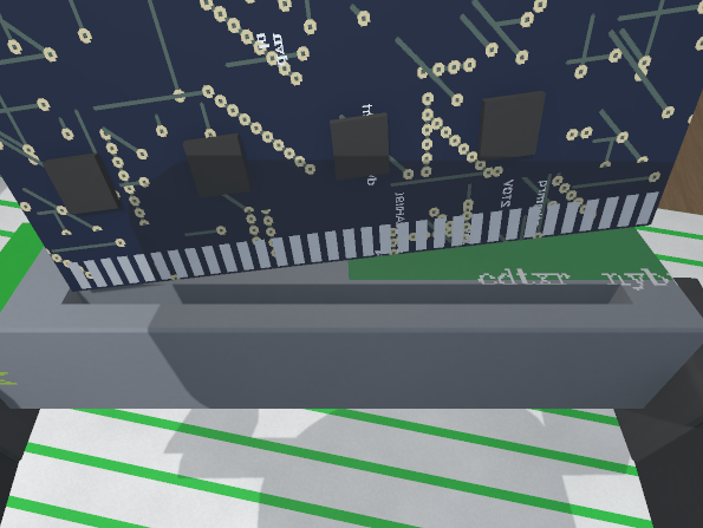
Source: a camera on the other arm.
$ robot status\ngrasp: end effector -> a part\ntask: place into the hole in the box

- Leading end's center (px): (347, 257)
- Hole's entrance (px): (346, 293)
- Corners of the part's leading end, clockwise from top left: (87, 284), (631, 220), (638, 227), (82, 291)
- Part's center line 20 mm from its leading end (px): (325, 59)
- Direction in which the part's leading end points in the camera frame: [0.13, 0.73, 0.68]
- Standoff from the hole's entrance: 4.7 mm
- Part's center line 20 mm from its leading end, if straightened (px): (354, 64)
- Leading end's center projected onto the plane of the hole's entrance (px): (346, 288)
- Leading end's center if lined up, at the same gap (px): (348, 262)
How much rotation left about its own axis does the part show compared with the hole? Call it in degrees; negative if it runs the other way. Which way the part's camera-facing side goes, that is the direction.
-1
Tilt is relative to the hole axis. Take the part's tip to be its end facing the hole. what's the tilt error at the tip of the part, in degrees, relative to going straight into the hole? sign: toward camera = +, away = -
+6°
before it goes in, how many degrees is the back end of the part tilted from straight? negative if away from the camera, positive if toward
-6°
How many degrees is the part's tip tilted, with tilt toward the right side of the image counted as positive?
8°
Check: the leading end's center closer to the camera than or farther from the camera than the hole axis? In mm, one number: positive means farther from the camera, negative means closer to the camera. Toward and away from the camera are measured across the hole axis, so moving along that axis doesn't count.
1.0
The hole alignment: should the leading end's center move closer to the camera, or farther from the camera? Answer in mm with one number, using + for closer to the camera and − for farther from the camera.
1.0
